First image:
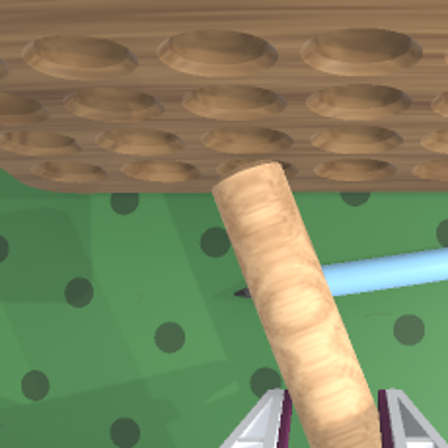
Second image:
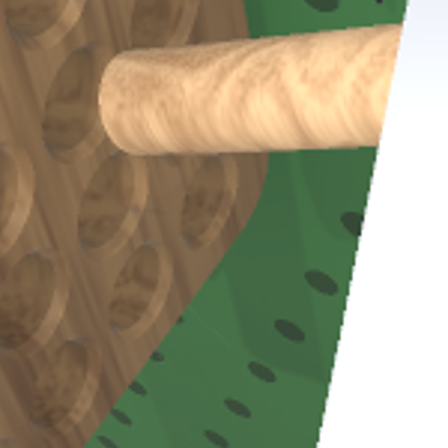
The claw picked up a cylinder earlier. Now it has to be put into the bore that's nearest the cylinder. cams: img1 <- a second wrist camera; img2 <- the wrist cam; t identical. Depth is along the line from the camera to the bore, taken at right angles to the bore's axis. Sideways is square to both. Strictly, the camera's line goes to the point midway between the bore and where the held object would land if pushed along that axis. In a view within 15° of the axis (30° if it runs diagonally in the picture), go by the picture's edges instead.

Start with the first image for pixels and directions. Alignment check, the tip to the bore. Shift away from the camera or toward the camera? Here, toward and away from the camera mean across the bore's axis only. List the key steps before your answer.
The first image: tip at (243, 171), bore at (247, 141)
The second image: tip at (129, 102), bore at (83, 103)
Let g be the gap along the axis, d the offset away from the first image's camera, and s the offset to the right in the first image
s ≈ -0.5 mm
In the first image it looks 6.1 mm out along the axis: 0.95 g + 0.3 d = 6.1
In the second image it looks -2.2 mm across the axis (down is positive): -0.73 d - 0.69 s = -2.2
Solving: g = 5.3 mm, d = 3.5 mm
=> Toward
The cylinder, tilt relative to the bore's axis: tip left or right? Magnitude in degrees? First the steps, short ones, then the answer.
Tip at (243, 171)
50 mm back along its center line: (336, 410)
If it were straight, that would be at (239, 429)
The difference has a component of 97.8 px right
At about 5.26 px/mm, that's 97.8 / 5.26 = 18.6 mm
Its tail end leans asin(18.6 / 50) = 22° that way, so its tip points left
=> Left, 22°
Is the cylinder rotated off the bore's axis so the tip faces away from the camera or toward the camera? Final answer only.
Toward
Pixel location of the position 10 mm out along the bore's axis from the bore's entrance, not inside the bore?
(245, 190)
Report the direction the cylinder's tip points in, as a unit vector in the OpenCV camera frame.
[-0.37, -0.92, 0.13]
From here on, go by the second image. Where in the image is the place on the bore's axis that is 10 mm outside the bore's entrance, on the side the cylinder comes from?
(142, 124)
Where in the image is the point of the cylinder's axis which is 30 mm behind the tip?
(304, 91)
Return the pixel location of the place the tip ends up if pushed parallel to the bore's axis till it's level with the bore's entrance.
(98, 92)
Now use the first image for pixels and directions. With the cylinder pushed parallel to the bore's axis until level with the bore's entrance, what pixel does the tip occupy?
(244, 146)
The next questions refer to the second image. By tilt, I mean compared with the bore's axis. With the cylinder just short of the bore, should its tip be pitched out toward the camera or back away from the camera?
Out toward the camera
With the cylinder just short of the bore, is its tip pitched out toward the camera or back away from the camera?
Back away from the camera
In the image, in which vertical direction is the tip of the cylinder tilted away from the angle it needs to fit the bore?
Down
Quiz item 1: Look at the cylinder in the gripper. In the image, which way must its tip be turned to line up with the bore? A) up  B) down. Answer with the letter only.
A
